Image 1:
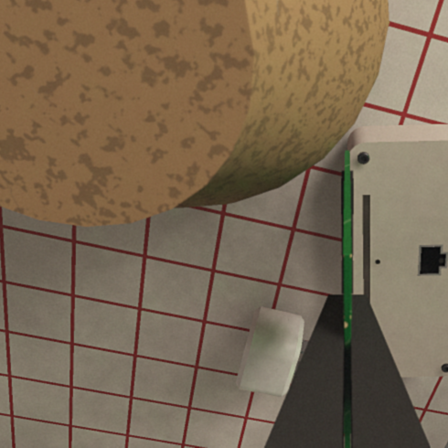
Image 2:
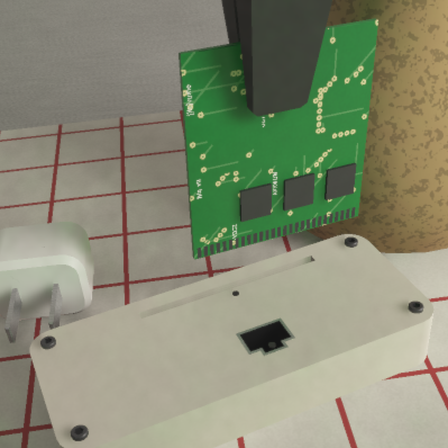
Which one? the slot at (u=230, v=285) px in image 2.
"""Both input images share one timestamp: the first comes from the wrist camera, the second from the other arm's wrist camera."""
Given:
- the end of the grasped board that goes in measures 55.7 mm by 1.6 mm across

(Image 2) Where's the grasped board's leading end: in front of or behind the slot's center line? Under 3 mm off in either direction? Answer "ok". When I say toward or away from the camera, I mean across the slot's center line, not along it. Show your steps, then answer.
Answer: Image 2: leading end at [278, 236], slot at [230, 285]
Image 1: leading end at [347, 226], slot at [366, 261]
Let g be the gap along the axis, d the offset away from image 2's camera, and s the offset to the right in image 2
s ≈ 15.4 mm
In image 2 it looks 14.1 mm out along the axis: 0.76 g + 0.65 d - 0.03 s = 14.1
In image 1 it looks -5.8 mm across the axis (right is positive): -0.89 d + 0.45 s = -5.8
Solving: g = 6.9 mm, d = 14.3 mm
Answer: Behind
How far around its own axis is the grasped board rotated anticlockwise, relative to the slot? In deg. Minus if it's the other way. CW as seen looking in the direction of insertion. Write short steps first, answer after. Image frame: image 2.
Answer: Across its leading end, its midline runs from [196, 257] to [354, 215]
Matched to the slot, that would run from [196, 259] to [353, 214]
So it's rolled about 1° clockwise
Answer: -1
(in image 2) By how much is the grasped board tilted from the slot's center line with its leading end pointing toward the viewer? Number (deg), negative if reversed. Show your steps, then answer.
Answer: Leading end at [278, 236]
30 mm back along its center line: [280, 149]
If it were straight, that would be at [276, 150]
The difference has a component of 0.9 px away from the viewer
At about 1.78 px/mm, that's 0.9 / 1.78 = 0.5 mm
Its rear end leans asin(0.5 / 30) = 1° that way, so its leading end points toward the viewer
Answer: +1
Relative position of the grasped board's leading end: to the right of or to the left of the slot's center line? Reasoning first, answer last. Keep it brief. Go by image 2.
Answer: Leading end at [278, 236], slot at [230, 285]
Gap along the axis ≈ 7.0 mm
Pushed straight in, it lands at [278, 254]
Its miss has a component of 50.0 px to the right
Scale that way ≈ 3.26 px/mm
Offset = 50.0 / 3.26 = 15.3 mm
Answer: Right
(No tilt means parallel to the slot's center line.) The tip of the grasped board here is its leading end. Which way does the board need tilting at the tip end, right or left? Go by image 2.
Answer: Right
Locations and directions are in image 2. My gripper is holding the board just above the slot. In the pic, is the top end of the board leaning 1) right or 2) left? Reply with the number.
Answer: 1
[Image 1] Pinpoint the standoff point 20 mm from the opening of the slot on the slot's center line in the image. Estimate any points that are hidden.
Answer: [369, 296]
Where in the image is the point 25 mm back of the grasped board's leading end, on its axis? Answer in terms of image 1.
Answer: [347, 267]
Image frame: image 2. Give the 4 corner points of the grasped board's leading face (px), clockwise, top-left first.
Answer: [195, 256], [353, 214], [355, 217], [197, 259]
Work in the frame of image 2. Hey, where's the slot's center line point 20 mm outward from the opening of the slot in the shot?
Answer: [225, 231]
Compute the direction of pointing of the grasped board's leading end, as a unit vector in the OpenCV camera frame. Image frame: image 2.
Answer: [0.02, 0.79, 0.61]
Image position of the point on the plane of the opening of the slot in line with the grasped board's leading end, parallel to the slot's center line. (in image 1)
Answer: [347, 216]
